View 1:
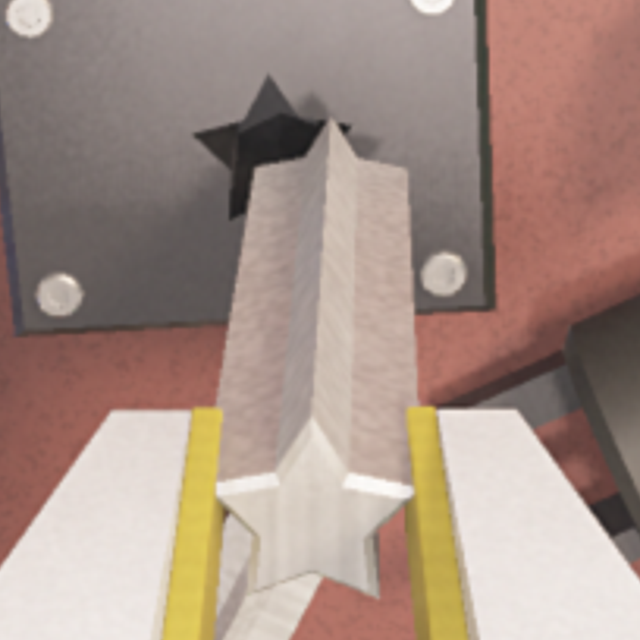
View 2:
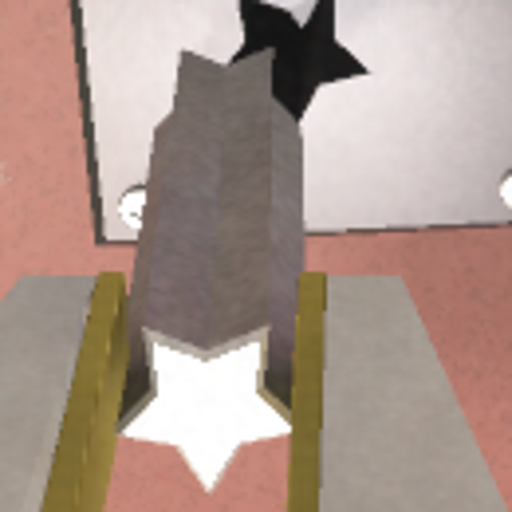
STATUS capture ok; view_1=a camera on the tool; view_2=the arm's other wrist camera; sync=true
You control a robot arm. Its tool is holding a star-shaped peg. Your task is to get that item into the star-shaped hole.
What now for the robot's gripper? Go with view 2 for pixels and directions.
Swing the star-shaped peg's tail end 2° farther from the camera, pivoting on its tip. Twist it 3° counterclockwise, as seen from its tail end. Shift the star-shaped peg 6 mm right and 1 mm closer to the camera. Then slide it straight in.
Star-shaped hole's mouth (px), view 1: (273, 154)
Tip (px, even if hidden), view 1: (331, 188)
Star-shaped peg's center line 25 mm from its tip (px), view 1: (324, 314)
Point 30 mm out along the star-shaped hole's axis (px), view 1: (266, 281)
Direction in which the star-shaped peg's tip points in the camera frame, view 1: [0.03, -0.30, 0.95]
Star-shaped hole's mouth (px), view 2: (290, 52)
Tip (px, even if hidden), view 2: (228, 103)
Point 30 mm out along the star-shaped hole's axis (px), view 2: (279, 193)
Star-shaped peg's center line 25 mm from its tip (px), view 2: (220, 222)
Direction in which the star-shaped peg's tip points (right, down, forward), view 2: [-0.04, -0.27, 0.96]
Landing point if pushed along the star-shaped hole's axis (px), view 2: (234, 57)
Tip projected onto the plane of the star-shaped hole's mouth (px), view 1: (330, 148)

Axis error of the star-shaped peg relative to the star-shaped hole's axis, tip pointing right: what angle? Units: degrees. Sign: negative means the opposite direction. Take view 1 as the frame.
2

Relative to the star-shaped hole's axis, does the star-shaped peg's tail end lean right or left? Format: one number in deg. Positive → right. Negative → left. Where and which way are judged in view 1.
-2
